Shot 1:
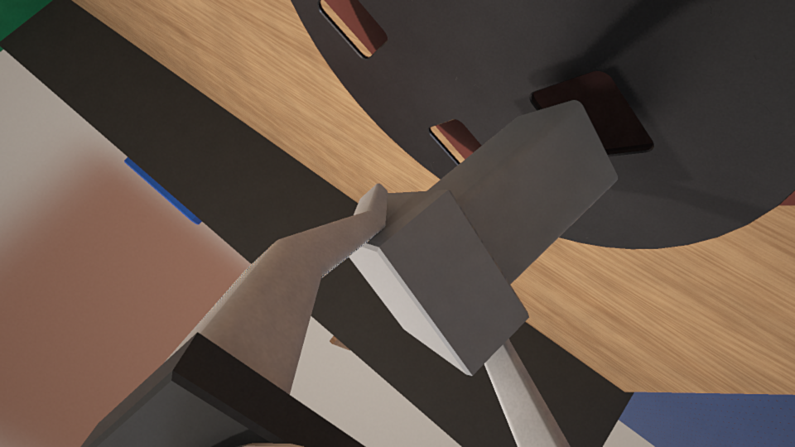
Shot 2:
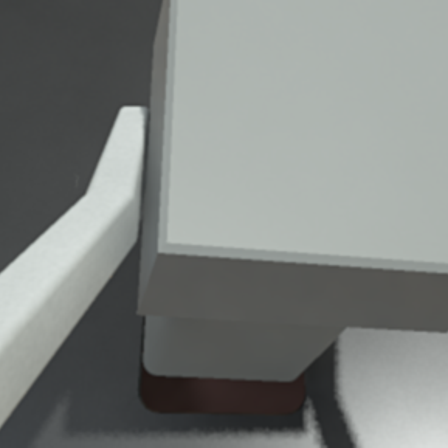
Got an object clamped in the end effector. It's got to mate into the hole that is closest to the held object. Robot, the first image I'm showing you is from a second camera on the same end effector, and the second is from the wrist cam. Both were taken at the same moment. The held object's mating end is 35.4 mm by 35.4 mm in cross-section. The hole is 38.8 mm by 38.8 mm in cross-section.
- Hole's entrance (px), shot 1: [587, 120]
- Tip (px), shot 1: [563, 147]
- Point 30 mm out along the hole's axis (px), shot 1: [546, 175]
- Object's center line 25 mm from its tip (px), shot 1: [521, 184]
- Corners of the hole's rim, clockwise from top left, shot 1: [526, 95], [603, 68], [657, 150], [574, 159]
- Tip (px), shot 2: [223, 299]
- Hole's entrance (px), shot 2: [223, 328]
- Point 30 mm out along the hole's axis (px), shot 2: [222, 287]
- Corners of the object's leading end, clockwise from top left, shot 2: [151, 222], [295, 233], [300, 382], [142, 374]
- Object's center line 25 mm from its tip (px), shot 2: [245, 261]
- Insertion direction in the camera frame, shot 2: [0.00, 0.53, 0.85]
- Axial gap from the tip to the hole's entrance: 15 mm
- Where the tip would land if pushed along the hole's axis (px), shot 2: [224, 318]
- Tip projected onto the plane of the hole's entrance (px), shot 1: [582, 121]
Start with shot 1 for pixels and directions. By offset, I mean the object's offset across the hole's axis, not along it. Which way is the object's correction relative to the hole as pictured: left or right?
Right
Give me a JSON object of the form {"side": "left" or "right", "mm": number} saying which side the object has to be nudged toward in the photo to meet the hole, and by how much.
{"side": "right", "mm": 1}
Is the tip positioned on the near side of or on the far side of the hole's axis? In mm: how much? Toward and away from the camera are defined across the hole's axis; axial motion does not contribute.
Far side, 2 mm
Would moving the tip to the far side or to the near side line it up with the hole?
Near side
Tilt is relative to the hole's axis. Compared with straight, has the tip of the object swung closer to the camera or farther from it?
farther
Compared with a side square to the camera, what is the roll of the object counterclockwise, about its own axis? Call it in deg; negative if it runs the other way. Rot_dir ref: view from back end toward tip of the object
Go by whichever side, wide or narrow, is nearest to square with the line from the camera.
-24
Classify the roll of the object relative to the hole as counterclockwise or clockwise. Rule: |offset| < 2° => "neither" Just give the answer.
neither
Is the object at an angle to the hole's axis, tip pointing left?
No
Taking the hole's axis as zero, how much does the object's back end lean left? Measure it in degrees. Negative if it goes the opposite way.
10
